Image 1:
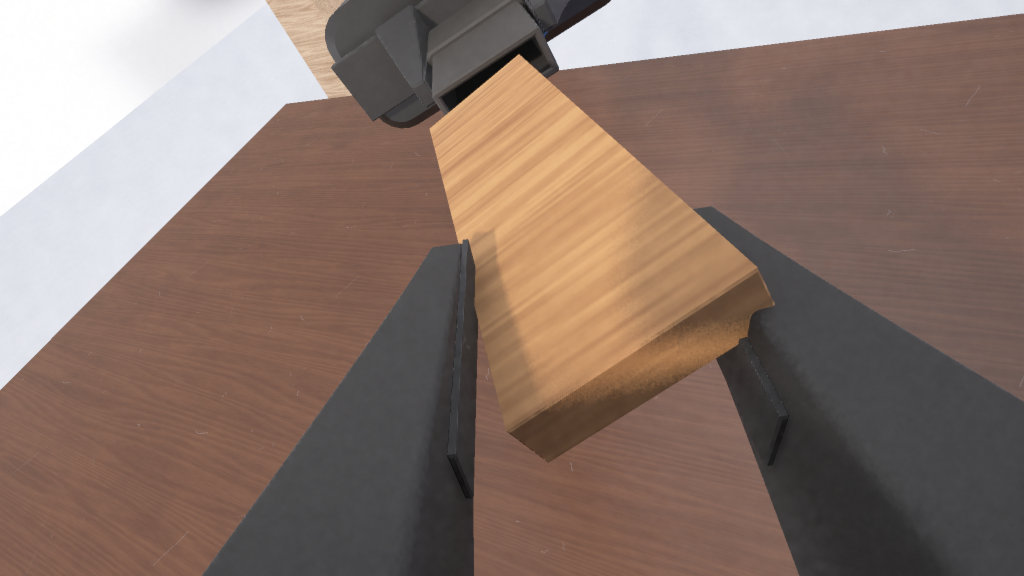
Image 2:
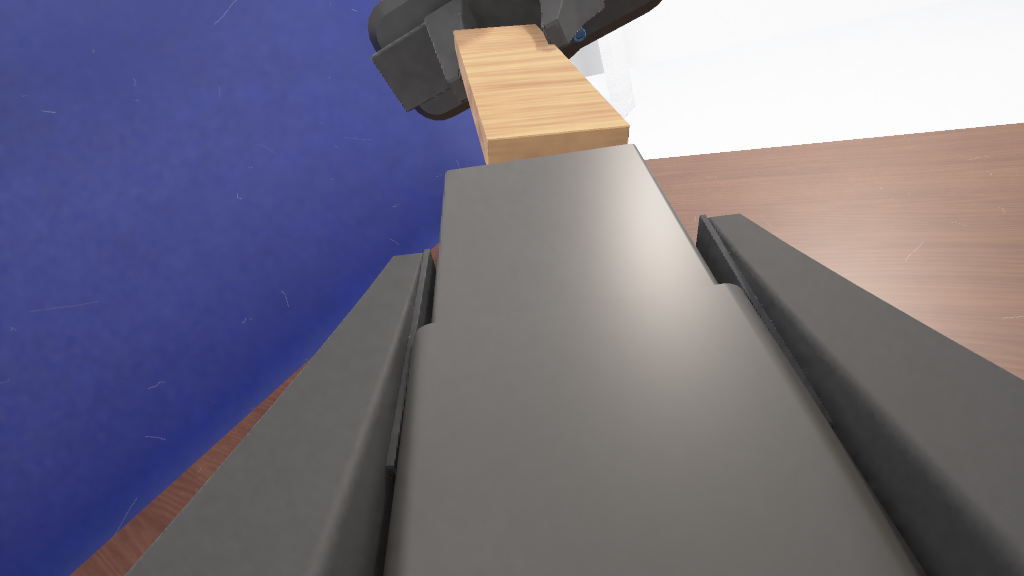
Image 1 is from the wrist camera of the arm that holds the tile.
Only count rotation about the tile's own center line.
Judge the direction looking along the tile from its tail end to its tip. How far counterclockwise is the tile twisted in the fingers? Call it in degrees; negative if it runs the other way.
26
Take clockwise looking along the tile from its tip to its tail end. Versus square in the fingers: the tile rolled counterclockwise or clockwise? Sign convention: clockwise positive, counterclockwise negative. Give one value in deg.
26
